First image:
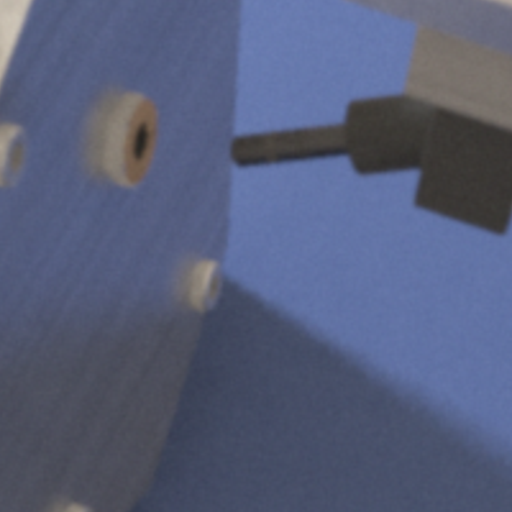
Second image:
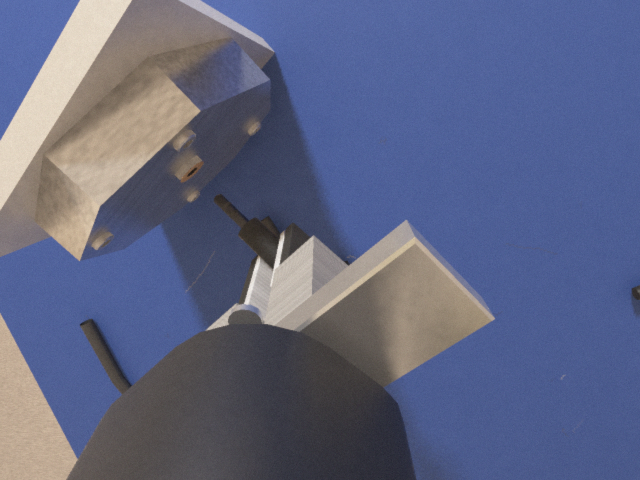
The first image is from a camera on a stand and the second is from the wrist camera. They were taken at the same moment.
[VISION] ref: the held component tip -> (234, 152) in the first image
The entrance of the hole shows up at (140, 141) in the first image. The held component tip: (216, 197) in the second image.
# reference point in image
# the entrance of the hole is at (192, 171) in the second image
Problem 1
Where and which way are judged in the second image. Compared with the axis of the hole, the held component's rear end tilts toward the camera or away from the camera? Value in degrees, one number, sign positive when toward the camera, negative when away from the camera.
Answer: +16

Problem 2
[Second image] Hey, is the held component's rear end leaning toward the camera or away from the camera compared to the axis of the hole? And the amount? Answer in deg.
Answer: toward, 16°

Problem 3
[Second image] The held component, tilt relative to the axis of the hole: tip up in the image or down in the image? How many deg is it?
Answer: down, 1°

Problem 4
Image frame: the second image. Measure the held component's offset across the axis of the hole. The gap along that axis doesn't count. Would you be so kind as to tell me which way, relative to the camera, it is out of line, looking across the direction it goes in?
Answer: Toward the camera

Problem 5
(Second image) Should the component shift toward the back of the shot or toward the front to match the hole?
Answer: Toward the back
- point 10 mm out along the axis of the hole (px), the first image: (226, 156)
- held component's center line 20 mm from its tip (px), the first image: (411, 131)
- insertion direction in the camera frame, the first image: [-0.94, -0.16, 0.29]
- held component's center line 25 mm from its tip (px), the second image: (272, 250)
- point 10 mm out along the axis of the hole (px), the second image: (215, 195)
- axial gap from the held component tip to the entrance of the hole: 10.8 mm
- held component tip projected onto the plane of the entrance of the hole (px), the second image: (191, 171)
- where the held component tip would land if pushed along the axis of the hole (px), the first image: (140, 135)

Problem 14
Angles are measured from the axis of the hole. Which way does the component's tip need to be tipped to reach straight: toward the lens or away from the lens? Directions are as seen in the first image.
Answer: Toward the lens, by 4°.
